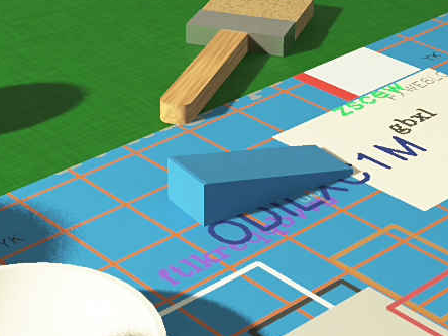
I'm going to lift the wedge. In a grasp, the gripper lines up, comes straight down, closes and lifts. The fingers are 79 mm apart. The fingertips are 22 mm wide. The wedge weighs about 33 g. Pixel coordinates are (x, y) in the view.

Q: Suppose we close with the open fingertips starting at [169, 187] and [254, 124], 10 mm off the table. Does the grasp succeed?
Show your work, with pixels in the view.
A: Way in: a finger hits the wedge at [185, 171].
Answer: No.
